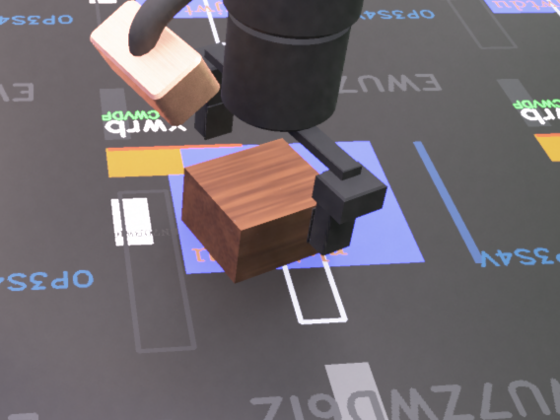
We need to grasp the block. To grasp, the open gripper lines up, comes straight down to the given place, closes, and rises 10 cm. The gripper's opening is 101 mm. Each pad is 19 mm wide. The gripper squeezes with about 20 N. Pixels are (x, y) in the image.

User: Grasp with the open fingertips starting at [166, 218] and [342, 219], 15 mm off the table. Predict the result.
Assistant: It's held firmly, and lifts cleanly.
